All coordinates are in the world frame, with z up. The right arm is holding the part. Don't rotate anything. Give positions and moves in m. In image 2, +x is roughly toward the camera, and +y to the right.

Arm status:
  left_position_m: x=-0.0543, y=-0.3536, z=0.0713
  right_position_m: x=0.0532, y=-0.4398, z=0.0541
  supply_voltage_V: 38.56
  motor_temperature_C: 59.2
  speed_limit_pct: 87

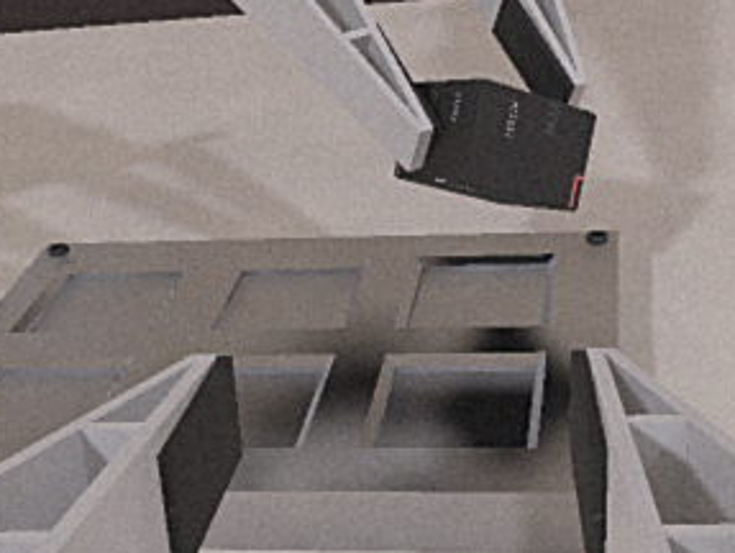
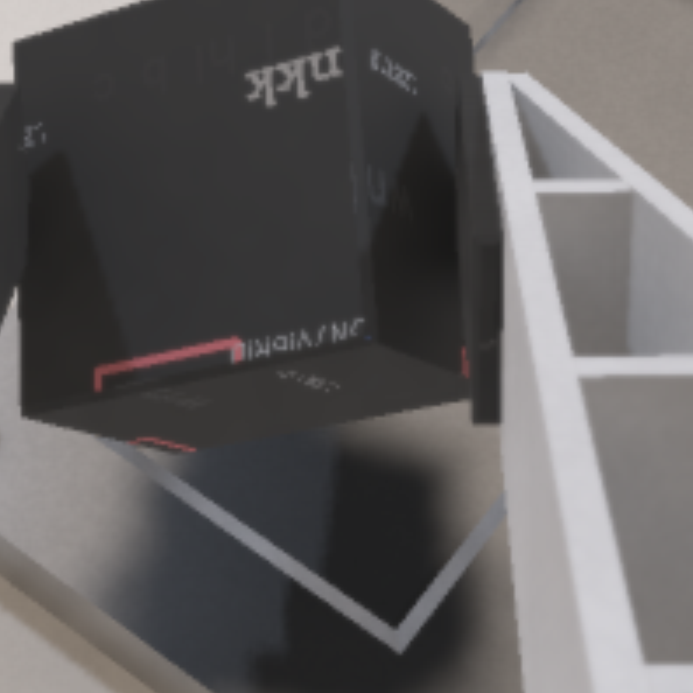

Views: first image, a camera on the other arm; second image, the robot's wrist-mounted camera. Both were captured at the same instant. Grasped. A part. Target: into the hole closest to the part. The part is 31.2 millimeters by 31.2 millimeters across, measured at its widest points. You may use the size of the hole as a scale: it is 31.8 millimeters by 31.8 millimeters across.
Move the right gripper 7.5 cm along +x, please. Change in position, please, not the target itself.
x=0.0750, y=0.0000, z=0.0000
